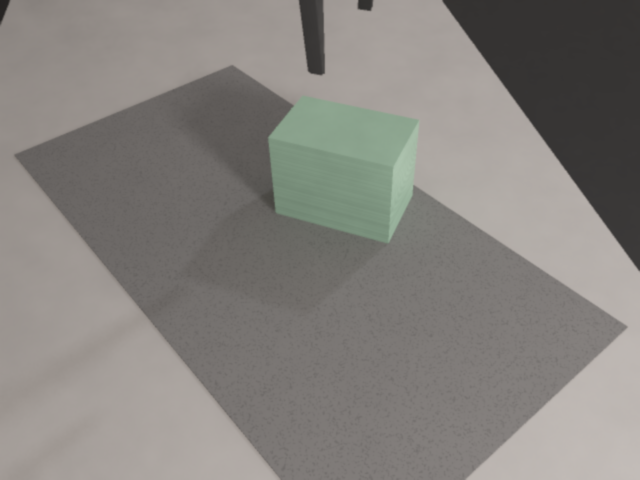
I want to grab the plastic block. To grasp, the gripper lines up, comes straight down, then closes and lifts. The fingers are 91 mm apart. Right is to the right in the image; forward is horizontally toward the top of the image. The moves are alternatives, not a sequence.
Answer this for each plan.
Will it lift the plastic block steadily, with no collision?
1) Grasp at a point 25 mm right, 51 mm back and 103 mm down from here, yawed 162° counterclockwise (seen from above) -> No.
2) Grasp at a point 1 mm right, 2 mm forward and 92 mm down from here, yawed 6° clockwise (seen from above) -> Yes.
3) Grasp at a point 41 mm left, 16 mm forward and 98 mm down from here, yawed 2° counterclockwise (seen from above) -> Yes.
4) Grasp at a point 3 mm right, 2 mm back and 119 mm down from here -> Yes.
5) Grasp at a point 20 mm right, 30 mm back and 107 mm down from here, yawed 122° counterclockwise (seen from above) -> No.
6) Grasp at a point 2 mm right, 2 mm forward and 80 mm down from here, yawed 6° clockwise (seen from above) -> Yes.
